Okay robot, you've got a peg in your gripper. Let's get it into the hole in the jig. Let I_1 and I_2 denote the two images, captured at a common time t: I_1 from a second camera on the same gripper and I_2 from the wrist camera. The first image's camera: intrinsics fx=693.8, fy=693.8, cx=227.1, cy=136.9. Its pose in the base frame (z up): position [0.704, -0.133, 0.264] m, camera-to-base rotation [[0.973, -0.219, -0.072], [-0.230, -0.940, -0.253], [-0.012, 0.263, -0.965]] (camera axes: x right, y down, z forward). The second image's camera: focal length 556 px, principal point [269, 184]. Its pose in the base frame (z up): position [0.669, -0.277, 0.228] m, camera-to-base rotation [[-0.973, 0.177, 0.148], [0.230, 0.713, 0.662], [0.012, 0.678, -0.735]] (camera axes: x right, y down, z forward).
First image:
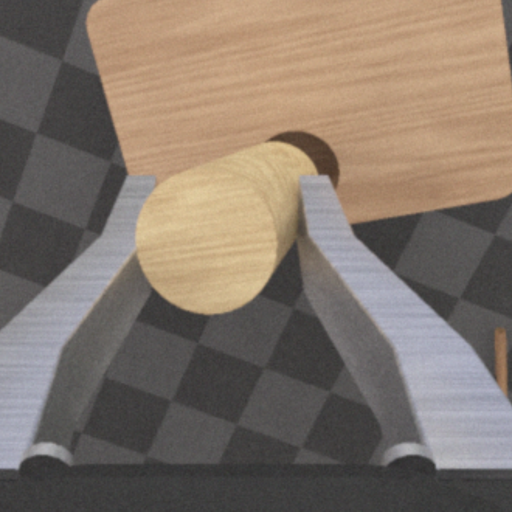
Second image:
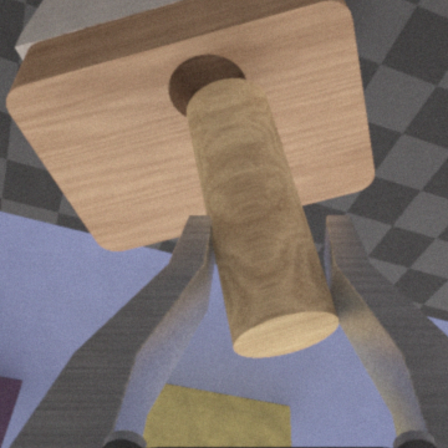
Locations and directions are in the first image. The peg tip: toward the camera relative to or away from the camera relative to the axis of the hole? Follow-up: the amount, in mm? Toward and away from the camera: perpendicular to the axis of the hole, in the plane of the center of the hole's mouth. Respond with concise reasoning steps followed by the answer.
The first image: tip at [274, 187], hole at [295, 172]
The second image: tip at [227, 109], hole at [208, 90]
Let g be the gap along the axis, d the offset away from the first image's camera, and s the offset to the right in the first image
s ≈ -4.9 mm
In the first image it looks 4.1 mm out along the axis: 0.33 g + 0.94 d + 0.04 s = 4.1
In the second image it looks 5.5 mm out along the axis: 0.52 g - 0.85 d - 0.05 s = 5.5
Solving: g = 11.2 mm, d = 0.6 mm
Answer: 0.6 mm away

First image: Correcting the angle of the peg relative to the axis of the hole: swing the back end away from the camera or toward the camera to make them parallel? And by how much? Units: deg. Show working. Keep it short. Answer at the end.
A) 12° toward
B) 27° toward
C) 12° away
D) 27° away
Tip at [274, 187]
50 mm back along its center line: [228, 222]
If it were straight, that would be at [260, 284]
The difference has a component of 53.3 px toward the camera
At about 5.0 px/mm, that's 53.3 / 5.0 = 10.7 mm
Its back end leans asin(10.7 / 50) = 12° that way, so its tip points away from the camera
Answer: C

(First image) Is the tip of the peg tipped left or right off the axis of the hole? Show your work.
Tip at [274, 187]
50 mm back along its center line: [228, 222]
If it were straight, that would be at [260, 284]
The difference has a component of 37.2 px left
At about 5.51 px/mm, that's 37.2 / 5.51 = 6.8 mm
Its back end leans asin(6.8 / 50) = 8° that way, so its tip points right
Answer: Right
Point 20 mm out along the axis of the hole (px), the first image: [293, 200]
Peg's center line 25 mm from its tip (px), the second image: [246, 179]
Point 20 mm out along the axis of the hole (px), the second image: [211, 129]
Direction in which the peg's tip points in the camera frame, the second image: [-0.23, -0.79, 0.56]
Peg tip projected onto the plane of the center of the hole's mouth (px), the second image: [225, 88]
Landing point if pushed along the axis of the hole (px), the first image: [276, 172]
